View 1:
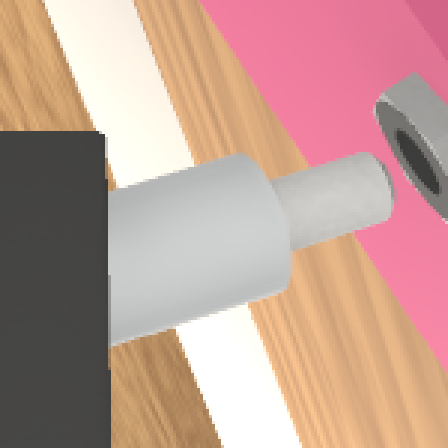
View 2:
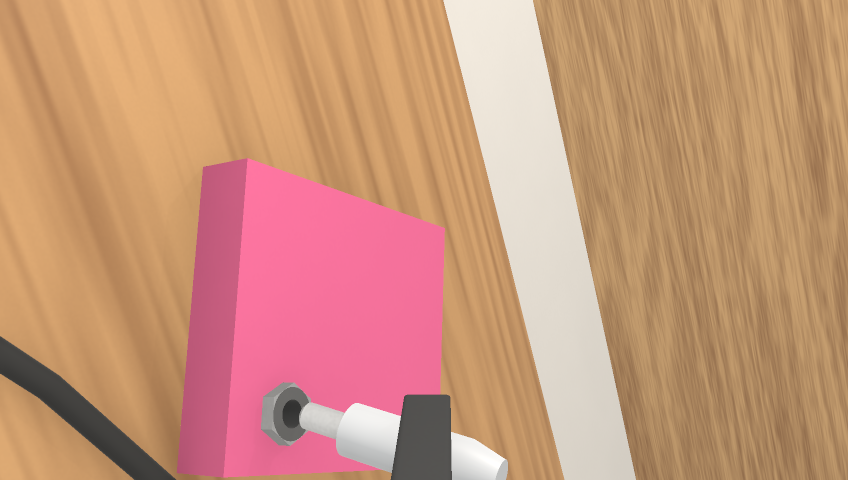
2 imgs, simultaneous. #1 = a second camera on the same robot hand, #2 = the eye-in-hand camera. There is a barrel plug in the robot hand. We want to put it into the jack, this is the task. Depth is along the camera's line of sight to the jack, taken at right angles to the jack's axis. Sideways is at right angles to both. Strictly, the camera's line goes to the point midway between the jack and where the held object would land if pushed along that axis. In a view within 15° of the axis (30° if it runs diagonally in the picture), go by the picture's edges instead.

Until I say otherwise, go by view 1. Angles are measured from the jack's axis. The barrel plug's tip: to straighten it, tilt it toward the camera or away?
Toward, by 13°.

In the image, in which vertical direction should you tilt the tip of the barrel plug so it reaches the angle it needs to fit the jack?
Up
